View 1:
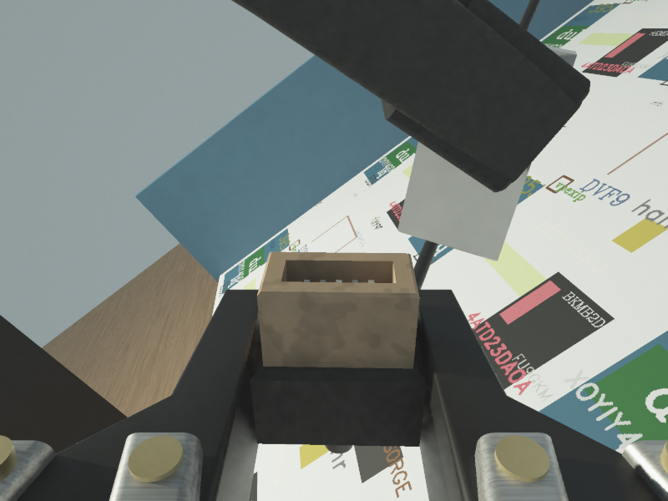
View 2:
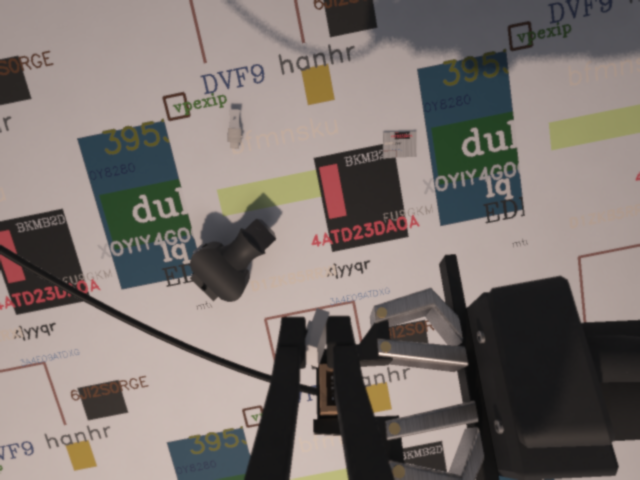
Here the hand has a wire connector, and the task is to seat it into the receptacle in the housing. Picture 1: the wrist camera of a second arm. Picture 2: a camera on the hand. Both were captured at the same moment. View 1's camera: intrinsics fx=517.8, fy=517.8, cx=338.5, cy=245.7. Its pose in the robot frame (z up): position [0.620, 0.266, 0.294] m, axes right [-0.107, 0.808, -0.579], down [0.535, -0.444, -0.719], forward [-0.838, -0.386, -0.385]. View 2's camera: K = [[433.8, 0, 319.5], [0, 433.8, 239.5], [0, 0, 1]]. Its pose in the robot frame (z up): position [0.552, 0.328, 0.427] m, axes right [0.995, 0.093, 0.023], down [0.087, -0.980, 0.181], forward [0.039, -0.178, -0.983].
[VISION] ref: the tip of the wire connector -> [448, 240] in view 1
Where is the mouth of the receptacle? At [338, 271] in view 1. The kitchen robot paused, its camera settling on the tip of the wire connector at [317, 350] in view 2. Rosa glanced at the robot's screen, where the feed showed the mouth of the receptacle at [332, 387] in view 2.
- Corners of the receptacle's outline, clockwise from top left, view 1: [285, 260], [393, 261], [396, 283], [280, 281]
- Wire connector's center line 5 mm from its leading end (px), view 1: [458, 205]
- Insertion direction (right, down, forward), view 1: [0.00, 0.88, 0.48]
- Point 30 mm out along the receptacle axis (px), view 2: [335, 377]
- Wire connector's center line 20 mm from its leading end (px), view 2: [317, 332]
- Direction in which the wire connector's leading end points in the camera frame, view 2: [0.01, 0.56, 0.83]
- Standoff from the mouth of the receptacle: 1.4 mm
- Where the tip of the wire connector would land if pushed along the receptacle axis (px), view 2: [317, 351]
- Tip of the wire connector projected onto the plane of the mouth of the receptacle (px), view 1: [447, 250]

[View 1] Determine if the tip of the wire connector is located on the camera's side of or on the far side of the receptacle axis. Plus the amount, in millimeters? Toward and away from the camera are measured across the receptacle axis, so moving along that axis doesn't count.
Far side, 7.1 mm

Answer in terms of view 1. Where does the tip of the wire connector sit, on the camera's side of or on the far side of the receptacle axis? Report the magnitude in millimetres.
Far side, 7.1 mm

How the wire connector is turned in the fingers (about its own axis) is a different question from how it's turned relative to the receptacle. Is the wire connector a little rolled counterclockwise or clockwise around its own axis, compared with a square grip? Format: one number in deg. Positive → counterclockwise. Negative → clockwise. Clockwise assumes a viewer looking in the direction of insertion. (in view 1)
-19.8

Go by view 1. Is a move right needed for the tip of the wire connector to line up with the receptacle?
No

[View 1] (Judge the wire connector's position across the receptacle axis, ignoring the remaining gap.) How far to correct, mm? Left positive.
13.6 mm

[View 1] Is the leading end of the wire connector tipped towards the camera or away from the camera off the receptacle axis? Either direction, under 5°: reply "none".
none

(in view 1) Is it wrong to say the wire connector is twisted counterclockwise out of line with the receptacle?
Yes

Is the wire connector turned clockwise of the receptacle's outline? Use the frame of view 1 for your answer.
Yes.

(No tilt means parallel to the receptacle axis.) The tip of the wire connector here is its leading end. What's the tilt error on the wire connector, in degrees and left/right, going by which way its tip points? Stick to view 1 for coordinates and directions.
8.7° left

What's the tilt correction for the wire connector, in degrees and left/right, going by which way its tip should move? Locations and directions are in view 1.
8.7° right

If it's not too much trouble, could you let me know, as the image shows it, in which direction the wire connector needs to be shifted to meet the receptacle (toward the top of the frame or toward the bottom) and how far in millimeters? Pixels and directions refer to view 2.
Toward the bottom of the frame, 14.1 mm
